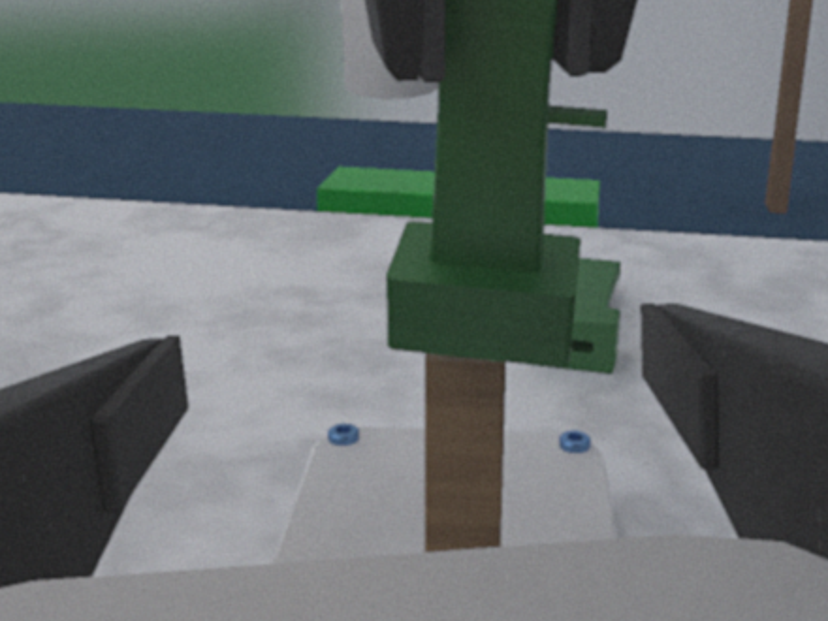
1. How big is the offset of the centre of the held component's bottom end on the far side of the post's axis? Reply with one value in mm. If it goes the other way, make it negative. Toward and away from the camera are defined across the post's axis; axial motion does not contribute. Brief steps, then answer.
Leading end at (483, 327), post at (465, 357)
Gap along the axis ≈ 4.8 mm
Pushed straight on, it lands at (482, 362)
Its miss has a component of 4.9 px toward the camera
Scale that way ≈ 3.4 px/mm
Offset = 4.9 / 3.4 = 1.4 mm
Final answer: -1.4

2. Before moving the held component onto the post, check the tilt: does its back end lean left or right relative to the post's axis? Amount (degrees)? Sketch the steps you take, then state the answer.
Leading end at (483, 327)
30 mm back along its center line: (494, 101)
If it were straight, that would be at (488, 85)
The difference has a component of 5.0 px right
At about 8.99 px/mm, that's 5.0 / 8.99 = 0.6 mm
Its back end leans asin(0.6 / 30) = 1° that way, so its leading end points left
Final answer: 1° right

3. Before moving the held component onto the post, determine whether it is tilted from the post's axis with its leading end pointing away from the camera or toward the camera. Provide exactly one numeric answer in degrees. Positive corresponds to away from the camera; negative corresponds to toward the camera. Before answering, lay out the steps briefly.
If it were straight, the held component would be seen about 67° from end-on
It's seen about 55° from end-on
Its back end leans 67 - 55 = 12° toward the camera, so its leading end points away from the camera
Final answer: +12

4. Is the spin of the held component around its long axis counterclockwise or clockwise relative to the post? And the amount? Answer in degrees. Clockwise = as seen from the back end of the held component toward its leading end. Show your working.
Across its leading end, its midline runs from (396, 318) to (571, 336)
Matched to the post, that would run from (395, 322) to (572, 331)
So it's rolled about 5° clockwise
Final answer: 5° clockwise

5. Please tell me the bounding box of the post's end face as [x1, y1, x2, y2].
[424, 352, 506, 362]

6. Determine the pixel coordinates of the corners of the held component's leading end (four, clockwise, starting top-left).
(407, 288), (574, 305), (568, 370), (385, 350)

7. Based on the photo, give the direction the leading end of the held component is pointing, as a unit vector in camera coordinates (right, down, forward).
[-0.03, 0.85, 0.53]

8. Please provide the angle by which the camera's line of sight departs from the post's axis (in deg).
65

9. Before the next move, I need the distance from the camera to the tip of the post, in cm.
13.4 cm

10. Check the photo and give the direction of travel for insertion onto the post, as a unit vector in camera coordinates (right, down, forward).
[-0.02, 0.94, 0.35]
